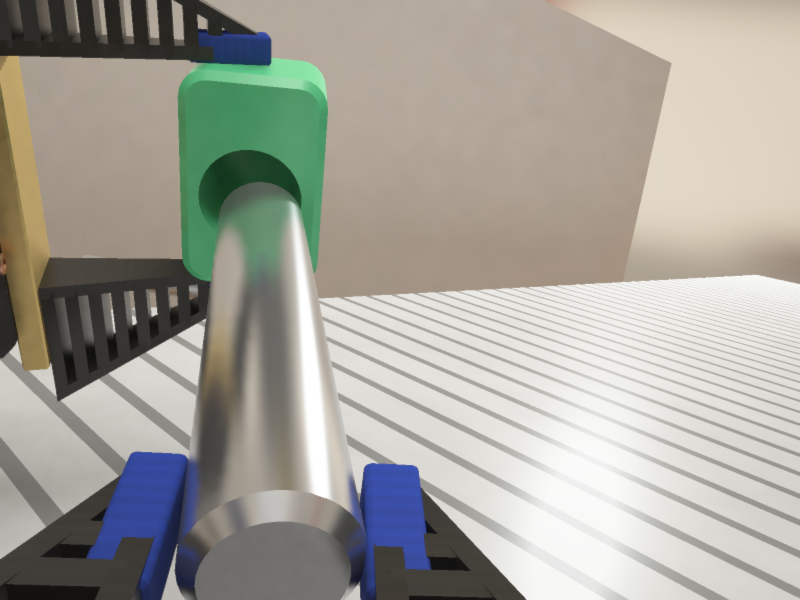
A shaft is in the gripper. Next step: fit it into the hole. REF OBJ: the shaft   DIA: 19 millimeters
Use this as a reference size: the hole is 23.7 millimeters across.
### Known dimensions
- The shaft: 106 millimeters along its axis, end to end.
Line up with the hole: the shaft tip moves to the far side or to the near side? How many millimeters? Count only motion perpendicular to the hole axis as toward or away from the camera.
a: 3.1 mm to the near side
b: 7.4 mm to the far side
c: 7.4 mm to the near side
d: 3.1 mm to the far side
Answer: a
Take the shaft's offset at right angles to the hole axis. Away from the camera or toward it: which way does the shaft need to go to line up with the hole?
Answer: toward
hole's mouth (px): (250, 199)
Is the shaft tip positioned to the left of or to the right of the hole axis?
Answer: right
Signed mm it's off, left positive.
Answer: -3.2 mm
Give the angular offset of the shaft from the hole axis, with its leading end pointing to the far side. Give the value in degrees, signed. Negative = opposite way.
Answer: 2
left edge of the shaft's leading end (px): (228, 212)
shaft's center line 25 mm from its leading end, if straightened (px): (253, 263)
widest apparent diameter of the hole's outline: 104 px
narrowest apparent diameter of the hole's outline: 95 px
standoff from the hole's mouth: 3.0 mm
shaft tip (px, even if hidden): (261, 219)
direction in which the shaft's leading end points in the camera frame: [-0.19, -0.44, 0.88]
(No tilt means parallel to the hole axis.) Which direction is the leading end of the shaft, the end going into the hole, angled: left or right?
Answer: left
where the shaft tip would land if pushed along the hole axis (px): (261, 214)
